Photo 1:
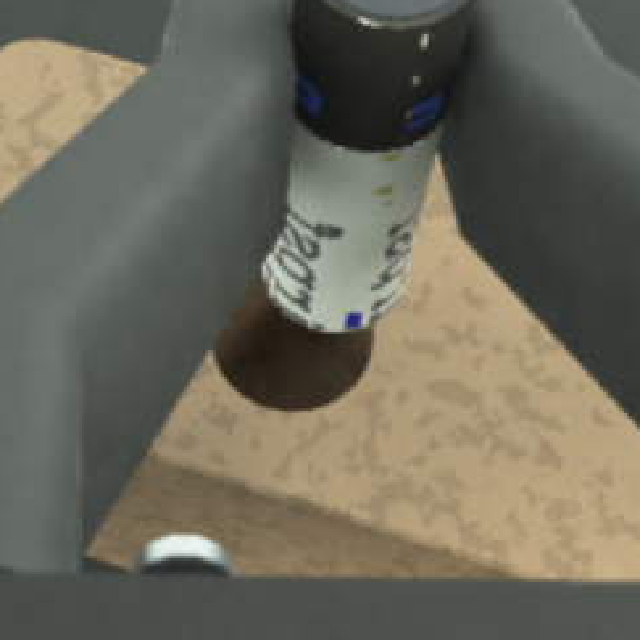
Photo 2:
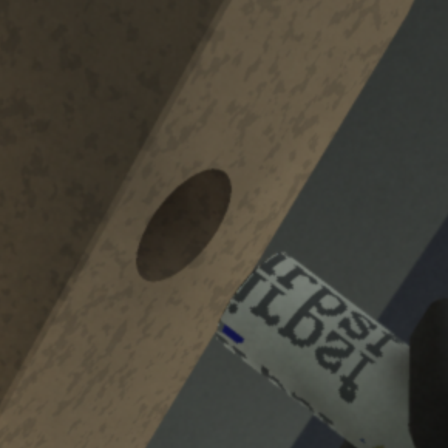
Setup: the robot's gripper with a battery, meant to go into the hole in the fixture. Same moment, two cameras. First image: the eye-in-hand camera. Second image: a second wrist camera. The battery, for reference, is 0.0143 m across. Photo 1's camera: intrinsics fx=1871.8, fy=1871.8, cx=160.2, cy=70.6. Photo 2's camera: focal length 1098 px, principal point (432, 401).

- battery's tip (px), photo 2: (250, 295)
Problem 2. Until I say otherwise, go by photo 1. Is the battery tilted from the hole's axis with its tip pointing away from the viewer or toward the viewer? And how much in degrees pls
toward, 5 deg
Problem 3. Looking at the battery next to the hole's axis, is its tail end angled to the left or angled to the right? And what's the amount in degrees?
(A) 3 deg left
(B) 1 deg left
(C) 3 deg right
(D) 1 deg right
C
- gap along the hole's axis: 11 mm
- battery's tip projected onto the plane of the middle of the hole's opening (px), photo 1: (329, 314)
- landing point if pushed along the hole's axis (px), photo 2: (187, 247)
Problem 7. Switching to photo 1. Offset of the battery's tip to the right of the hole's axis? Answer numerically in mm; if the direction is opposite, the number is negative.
4
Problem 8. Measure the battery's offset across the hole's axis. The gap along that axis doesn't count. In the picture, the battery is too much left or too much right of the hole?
Too much right
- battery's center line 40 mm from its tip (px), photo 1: (377, 28)
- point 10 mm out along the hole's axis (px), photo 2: (244, 271)
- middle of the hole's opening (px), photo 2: (185, 226)
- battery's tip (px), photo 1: (332, 270)
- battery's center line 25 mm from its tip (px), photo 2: (403, 412)
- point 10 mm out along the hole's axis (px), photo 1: (293, 294)
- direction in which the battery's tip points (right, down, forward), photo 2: [-0.79, -0.60, 0.08]
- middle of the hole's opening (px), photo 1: (291, 333)
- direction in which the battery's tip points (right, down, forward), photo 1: [-0.02, 0.58, 0.81]
